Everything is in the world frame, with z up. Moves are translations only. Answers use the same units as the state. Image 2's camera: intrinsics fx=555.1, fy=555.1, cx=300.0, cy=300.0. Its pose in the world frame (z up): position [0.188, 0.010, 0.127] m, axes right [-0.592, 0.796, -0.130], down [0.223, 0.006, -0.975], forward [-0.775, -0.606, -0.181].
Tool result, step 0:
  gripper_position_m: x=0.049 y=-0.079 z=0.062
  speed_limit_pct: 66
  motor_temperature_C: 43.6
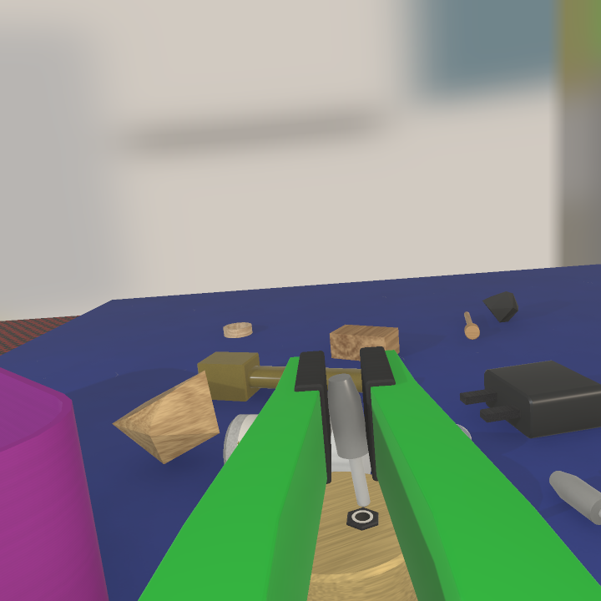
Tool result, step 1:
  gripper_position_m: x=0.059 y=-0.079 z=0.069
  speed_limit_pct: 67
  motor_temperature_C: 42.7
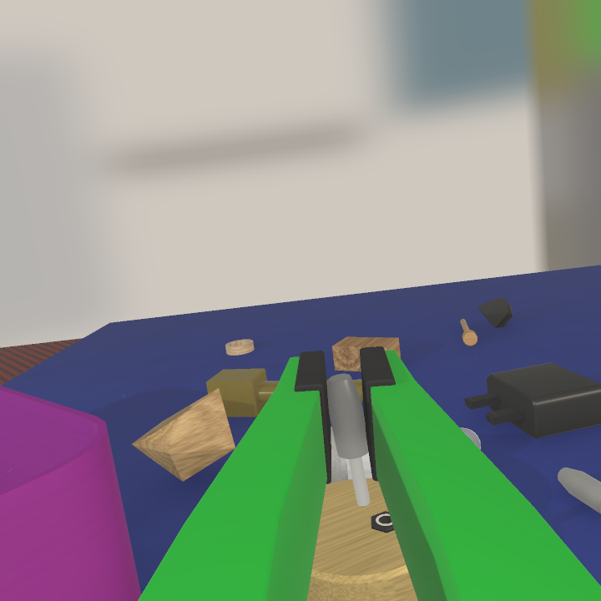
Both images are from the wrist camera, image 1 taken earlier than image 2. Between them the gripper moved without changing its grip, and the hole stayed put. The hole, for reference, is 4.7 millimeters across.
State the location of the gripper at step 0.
x=0.049 y=-0.079 z=0.062
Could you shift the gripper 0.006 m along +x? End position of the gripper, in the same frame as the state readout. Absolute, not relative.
x=0.065 y=-0.079 z=0.069
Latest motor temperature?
42.7 C
